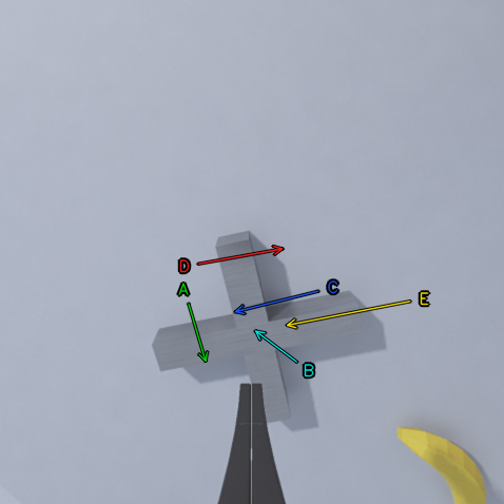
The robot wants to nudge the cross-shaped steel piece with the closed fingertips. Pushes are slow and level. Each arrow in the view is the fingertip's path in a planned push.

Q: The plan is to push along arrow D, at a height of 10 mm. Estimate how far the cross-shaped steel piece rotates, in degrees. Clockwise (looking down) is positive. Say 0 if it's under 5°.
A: 30
